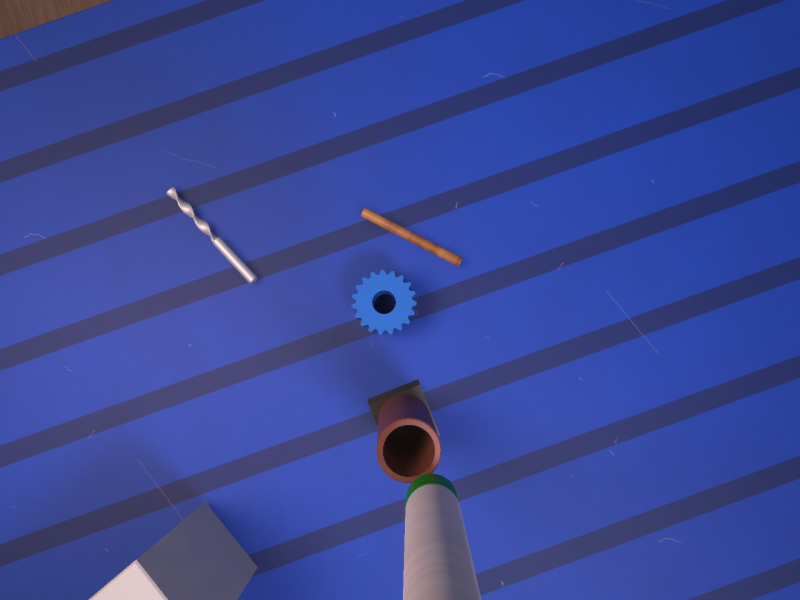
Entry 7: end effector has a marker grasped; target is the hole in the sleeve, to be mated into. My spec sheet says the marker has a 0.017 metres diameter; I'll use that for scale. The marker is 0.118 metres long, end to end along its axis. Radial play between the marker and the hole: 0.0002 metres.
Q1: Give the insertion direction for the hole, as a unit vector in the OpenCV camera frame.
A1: [-0.02, -0.01, 1.00]
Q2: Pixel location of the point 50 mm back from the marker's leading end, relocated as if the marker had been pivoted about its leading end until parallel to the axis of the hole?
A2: [447, 570]
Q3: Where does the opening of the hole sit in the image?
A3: [409, 450]
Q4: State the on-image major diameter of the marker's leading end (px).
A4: 45 px
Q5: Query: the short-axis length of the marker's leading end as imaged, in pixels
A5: 45 px
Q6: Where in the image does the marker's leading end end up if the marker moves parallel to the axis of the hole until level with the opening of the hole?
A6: [431, 496]
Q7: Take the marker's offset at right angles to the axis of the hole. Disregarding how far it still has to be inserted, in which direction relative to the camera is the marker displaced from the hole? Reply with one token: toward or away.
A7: away
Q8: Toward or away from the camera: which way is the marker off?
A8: Away from the camera
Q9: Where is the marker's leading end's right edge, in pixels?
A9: [453, 494]
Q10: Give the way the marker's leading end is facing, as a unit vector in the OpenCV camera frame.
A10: [0.02, 0.00, 1.00]
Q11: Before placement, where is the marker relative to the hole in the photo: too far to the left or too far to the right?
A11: It's too far to the right.
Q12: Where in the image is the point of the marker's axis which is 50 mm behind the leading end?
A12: [438, 569]
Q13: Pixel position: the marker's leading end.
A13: [431, 498]
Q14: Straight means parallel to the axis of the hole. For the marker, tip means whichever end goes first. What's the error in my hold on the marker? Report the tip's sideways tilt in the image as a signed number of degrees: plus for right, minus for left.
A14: 2°
